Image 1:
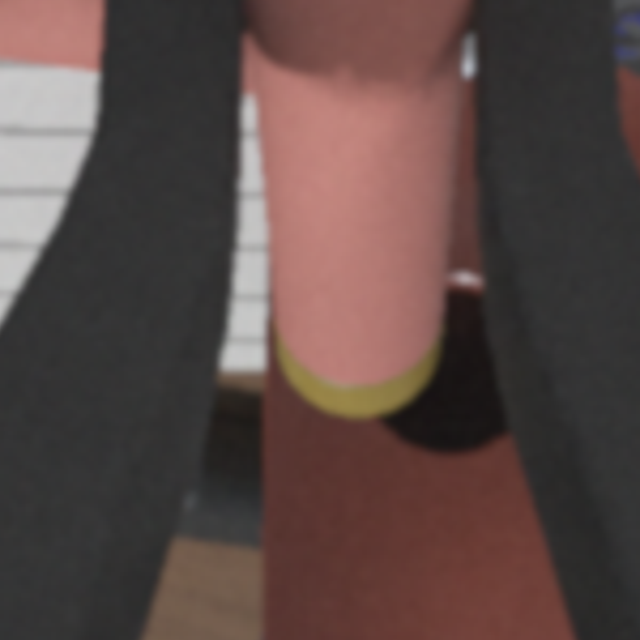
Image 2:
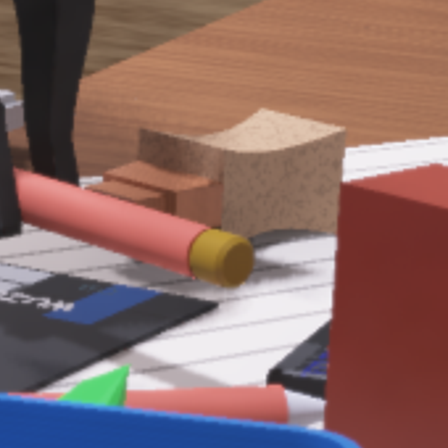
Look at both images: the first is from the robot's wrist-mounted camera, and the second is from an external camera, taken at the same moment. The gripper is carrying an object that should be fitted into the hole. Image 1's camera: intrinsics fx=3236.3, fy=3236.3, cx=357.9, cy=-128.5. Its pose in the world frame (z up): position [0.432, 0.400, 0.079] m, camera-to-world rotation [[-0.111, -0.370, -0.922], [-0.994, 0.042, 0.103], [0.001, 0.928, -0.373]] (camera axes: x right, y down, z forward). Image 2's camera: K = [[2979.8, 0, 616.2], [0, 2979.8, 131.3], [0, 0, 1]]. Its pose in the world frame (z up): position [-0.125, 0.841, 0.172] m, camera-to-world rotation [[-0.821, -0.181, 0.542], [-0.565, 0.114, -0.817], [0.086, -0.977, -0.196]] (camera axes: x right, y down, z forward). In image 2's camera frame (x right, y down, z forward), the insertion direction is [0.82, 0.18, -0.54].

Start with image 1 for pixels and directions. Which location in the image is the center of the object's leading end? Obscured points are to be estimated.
(358, 339)
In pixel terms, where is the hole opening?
(450, 365)
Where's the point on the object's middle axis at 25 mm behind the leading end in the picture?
(358, 226)
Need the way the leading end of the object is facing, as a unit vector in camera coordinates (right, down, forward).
[0.00, 0.38, 0.92]
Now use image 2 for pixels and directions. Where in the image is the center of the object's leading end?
(238, 263)
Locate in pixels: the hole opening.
(375, 325)
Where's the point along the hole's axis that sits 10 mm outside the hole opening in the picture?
(333, 313)
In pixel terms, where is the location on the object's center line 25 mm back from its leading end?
(152, 237)
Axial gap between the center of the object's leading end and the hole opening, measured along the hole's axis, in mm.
31.3 mm
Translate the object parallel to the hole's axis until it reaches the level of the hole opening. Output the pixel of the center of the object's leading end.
(366, 298)
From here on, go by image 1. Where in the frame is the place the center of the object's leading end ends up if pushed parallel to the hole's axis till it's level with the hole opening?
(407, 443)
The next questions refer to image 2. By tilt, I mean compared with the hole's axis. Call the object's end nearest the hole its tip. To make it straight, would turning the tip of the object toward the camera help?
No
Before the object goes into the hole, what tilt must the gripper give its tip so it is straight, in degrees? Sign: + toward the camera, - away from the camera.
-6.2°
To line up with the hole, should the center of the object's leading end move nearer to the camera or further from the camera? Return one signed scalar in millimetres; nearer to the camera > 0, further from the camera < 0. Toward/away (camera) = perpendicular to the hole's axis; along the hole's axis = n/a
-4.8
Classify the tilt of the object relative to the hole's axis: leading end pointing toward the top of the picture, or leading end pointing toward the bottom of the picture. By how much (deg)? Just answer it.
1.5° down
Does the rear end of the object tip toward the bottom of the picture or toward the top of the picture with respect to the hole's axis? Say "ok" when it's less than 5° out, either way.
ok
